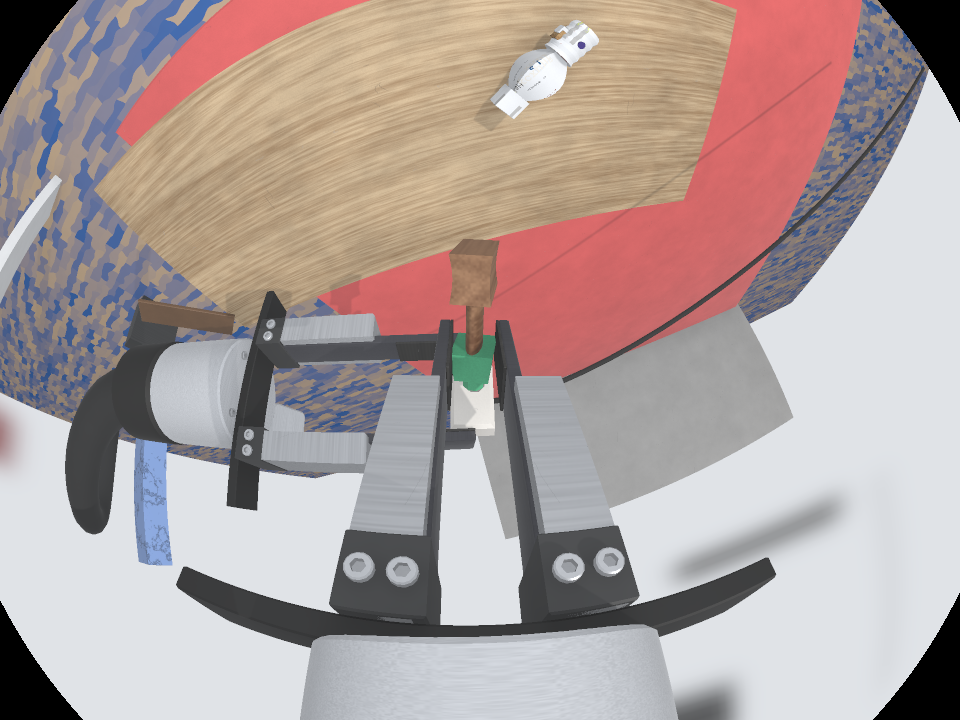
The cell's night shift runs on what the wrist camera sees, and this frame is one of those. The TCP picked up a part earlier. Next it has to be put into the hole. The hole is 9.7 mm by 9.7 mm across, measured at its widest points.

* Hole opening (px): (474, 382)
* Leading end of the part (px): (473, 385)
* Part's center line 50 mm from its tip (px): (475, 285)
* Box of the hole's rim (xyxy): [465, 374, 484, 392]
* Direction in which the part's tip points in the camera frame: [-0.02, 0.85, 0.52]
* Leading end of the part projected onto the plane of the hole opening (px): (474, 390)

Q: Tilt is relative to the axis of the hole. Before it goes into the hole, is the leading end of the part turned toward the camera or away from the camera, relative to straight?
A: toward

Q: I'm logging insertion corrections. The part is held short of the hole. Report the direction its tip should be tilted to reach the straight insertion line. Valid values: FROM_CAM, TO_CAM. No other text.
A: FROM_CAM

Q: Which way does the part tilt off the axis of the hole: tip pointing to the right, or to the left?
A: Left

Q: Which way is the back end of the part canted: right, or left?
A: It's canted right.

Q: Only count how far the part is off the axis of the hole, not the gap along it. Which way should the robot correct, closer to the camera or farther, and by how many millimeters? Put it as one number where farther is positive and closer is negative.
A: +4 mm
